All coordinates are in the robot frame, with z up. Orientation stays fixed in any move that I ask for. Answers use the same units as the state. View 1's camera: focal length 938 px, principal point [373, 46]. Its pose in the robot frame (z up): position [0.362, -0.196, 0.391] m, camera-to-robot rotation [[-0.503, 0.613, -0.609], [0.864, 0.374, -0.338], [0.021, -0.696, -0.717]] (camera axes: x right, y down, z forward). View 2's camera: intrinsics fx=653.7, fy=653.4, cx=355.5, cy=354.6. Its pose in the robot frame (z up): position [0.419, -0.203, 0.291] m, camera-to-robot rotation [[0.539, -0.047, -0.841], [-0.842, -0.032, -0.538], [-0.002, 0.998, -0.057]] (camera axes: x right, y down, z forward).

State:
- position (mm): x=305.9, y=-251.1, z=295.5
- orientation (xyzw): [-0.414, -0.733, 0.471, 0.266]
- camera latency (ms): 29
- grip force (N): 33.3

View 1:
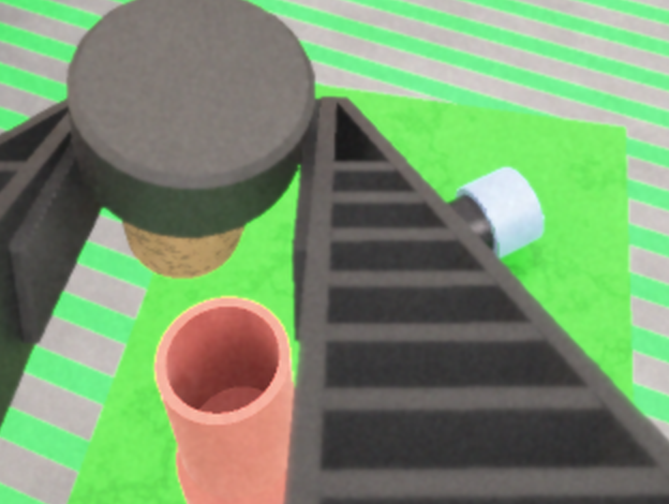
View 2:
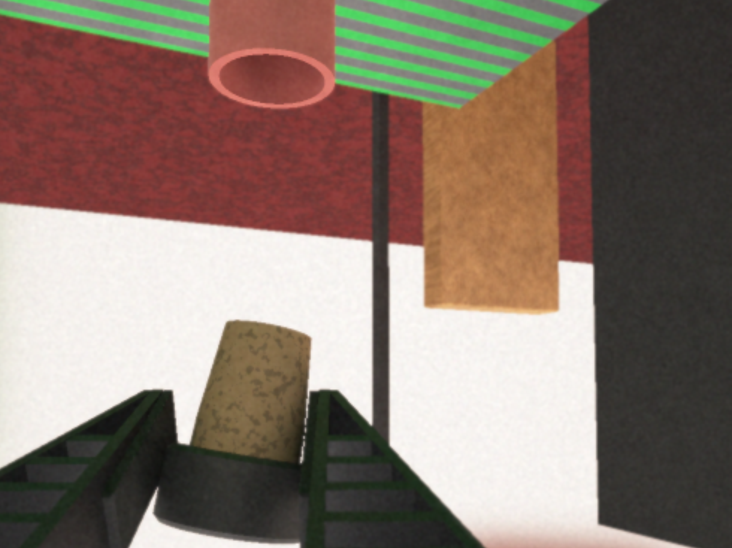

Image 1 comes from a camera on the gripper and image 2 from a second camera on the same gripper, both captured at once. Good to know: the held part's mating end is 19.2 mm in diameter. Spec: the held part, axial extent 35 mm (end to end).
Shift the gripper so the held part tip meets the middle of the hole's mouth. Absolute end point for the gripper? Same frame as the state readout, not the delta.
x=302.1, y=-253.1, z=246.8
